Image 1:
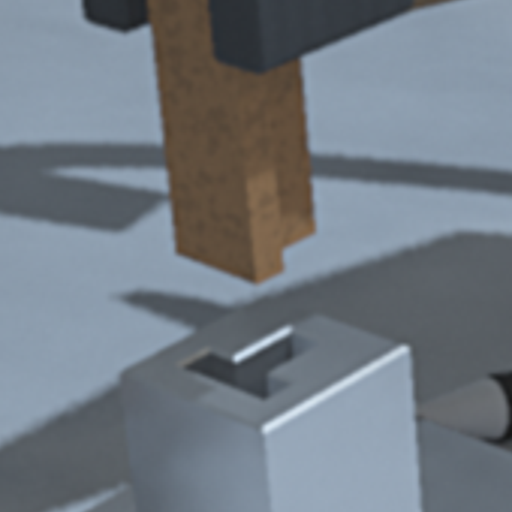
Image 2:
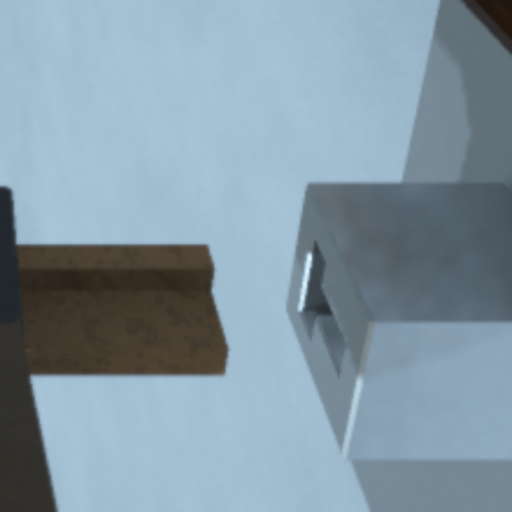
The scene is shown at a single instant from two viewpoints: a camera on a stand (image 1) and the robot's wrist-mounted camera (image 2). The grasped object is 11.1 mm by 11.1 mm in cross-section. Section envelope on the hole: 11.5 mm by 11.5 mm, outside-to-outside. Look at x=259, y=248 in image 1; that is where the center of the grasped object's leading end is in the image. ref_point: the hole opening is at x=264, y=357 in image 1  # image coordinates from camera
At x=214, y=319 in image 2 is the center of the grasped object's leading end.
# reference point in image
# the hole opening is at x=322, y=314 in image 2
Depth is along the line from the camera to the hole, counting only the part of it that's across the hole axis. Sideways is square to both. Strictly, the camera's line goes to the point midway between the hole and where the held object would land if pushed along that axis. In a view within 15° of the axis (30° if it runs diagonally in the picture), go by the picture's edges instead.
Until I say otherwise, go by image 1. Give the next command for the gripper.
Move the grasped object 1.0 mm away from the camera. Then push it straight in.

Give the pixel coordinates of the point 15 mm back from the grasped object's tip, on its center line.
x=245, y=101

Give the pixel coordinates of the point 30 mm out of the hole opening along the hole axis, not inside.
x=236, y=68

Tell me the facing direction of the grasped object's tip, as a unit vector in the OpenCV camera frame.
[0.05, 0.92, 0.38]

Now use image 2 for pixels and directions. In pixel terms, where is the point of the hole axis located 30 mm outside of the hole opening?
x=57, y=314

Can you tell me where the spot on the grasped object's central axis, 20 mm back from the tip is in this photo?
x=38, y=319

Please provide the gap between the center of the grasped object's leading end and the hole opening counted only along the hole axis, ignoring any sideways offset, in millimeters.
12.1 mm

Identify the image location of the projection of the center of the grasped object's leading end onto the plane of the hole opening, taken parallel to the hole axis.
x=320, y=319

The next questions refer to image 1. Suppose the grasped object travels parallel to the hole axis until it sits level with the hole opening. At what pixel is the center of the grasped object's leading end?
x=270, y=361
